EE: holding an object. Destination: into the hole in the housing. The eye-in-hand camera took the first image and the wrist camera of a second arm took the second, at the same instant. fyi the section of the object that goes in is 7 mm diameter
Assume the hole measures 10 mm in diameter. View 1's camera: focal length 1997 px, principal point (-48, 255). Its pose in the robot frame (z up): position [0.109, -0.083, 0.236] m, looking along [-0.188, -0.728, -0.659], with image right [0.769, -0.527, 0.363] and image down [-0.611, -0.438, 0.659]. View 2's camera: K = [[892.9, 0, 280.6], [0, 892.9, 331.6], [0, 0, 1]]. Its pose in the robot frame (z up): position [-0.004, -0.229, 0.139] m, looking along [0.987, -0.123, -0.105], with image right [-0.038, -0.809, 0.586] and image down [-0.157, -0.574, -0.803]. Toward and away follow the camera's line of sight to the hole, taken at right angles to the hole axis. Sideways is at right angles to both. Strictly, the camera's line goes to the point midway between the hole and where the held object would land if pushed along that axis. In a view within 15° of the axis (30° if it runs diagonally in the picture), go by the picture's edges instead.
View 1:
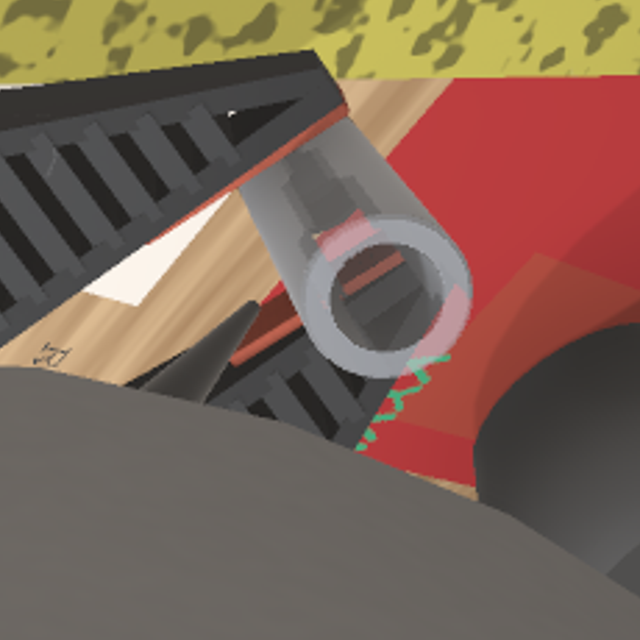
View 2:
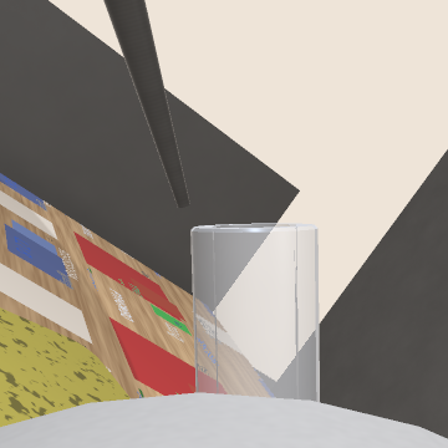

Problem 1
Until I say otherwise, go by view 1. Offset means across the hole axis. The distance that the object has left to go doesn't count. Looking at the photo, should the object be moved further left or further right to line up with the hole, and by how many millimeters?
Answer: Further right, 10.7 mm
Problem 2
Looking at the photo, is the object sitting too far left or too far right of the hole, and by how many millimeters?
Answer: Too far left, 10.7 mm
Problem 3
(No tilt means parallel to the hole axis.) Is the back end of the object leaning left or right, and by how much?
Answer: Left, 18.5°
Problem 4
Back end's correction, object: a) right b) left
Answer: a
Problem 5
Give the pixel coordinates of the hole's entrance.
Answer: (387, 297)
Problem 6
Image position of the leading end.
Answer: (252, 307)
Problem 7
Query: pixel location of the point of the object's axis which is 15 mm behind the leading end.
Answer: (206, 360)
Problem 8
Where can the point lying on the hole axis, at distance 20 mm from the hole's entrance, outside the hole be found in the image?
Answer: (434, 370)
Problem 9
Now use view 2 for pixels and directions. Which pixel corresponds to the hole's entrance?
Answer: (254, 225)
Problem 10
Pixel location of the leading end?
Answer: (183, 205)
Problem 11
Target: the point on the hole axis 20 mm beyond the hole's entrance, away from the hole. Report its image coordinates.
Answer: (250, 51)
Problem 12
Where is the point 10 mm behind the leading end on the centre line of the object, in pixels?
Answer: (157, 114)
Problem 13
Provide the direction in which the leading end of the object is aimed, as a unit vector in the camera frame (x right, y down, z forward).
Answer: [0.22, 0.87, 0.43]
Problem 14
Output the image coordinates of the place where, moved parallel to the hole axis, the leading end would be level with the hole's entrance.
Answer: (184, 230)
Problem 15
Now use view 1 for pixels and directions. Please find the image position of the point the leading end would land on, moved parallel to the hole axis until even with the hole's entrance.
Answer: (248, 298)
